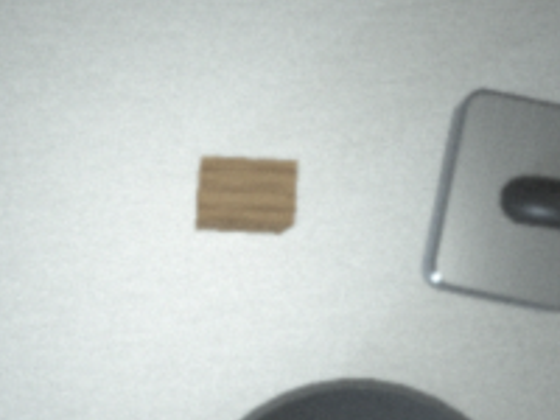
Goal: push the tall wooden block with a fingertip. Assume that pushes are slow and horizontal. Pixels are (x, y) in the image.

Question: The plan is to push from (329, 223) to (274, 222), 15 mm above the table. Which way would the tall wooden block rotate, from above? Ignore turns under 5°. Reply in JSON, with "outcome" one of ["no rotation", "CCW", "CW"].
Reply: {"outcome": "CW"}

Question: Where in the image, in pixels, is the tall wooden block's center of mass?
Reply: (243, 197)
